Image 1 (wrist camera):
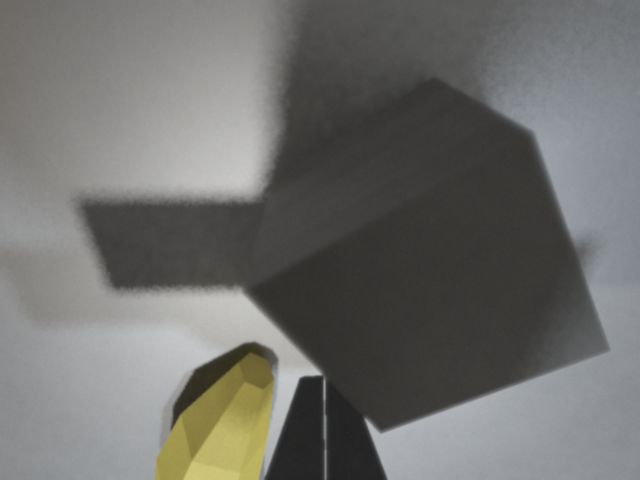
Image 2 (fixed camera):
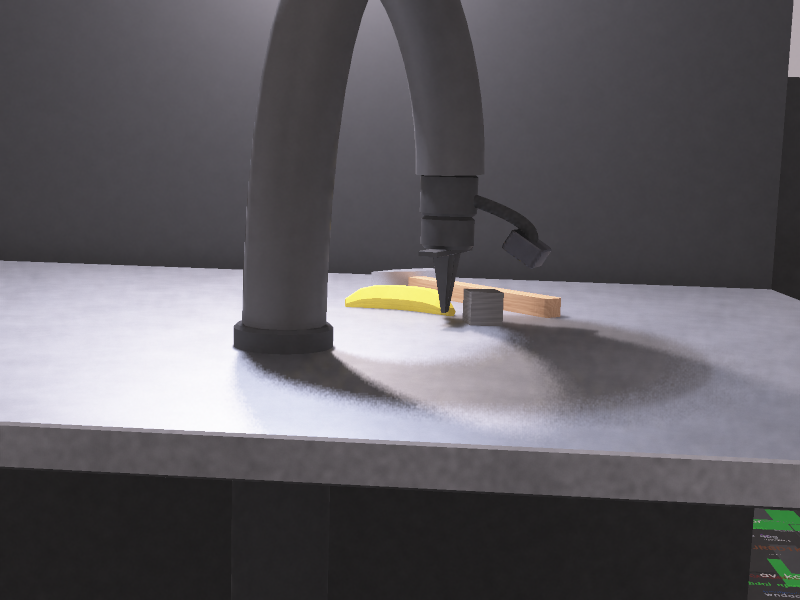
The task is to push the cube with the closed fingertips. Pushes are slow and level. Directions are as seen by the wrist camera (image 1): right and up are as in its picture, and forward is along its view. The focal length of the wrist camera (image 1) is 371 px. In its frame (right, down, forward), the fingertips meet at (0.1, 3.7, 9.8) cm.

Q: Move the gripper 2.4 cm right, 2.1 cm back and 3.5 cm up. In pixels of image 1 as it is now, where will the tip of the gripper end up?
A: (444, 248)

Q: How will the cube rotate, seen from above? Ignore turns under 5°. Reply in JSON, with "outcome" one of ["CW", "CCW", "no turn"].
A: {"outcome": "CCW"}
